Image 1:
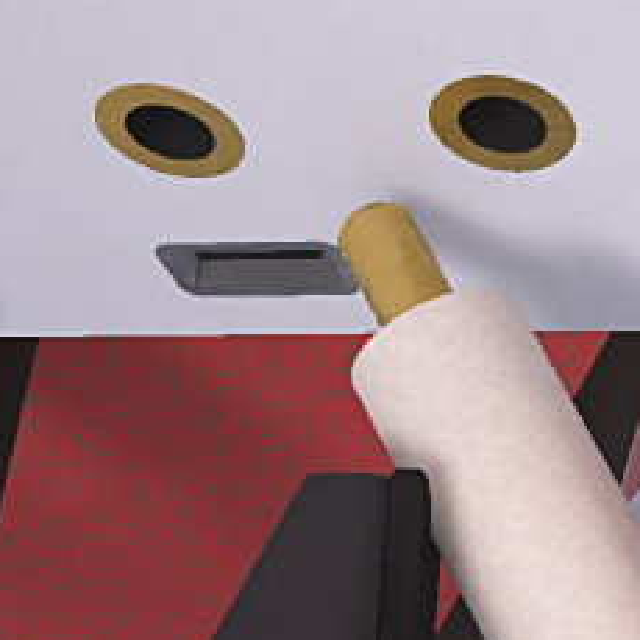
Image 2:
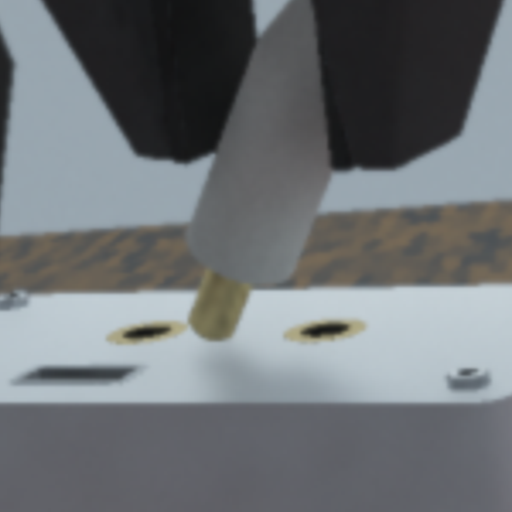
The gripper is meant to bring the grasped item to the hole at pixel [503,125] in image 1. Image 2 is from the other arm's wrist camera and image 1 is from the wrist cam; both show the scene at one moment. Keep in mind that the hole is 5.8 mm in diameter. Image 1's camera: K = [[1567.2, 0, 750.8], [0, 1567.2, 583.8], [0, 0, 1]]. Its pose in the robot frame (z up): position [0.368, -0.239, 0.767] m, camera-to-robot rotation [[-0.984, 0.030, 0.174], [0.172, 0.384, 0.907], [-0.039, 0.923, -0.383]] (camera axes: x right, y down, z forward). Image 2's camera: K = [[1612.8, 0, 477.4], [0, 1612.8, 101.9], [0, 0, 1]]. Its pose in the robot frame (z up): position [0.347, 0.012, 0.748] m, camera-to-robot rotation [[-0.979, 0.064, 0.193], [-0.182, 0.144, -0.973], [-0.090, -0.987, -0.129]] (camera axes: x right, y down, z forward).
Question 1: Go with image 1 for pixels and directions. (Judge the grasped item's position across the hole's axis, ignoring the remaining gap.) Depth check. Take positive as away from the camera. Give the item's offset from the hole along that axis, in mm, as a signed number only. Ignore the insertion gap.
+10.5

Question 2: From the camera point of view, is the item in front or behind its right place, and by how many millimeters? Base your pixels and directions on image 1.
Behind, 10.5 mm

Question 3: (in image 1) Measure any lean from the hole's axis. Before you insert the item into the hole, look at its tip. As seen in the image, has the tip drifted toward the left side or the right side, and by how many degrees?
The left side, 31 degrees

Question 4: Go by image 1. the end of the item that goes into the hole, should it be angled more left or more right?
right

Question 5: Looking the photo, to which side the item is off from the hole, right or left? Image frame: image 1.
Left

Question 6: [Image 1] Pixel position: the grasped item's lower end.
x=369, y=220

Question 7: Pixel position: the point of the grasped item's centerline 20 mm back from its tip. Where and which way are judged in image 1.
x=495, y=455

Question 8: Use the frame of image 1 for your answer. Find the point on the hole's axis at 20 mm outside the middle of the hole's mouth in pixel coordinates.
x=470, y=392

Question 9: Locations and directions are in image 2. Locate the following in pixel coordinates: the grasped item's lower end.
x=209, y=331

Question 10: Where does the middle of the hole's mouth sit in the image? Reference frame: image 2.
x=325, y=330

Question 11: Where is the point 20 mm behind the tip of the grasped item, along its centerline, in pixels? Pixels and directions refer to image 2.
x=266, y=182

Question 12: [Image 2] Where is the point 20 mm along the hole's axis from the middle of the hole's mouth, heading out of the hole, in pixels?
x=307, y=158

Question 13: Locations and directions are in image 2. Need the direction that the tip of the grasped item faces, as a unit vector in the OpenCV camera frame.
[-0.37, 0.85, 0.38]

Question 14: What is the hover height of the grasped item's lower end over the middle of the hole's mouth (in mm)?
2.2

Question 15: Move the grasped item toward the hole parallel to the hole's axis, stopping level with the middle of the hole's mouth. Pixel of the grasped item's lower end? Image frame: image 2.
x=211, y=349

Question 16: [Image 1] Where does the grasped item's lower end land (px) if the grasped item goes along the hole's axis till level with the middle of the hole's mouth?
x=373, y=195

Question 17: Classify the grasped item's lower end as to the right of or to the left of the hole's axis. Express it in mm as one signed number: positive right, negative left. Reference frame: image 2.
-13.0
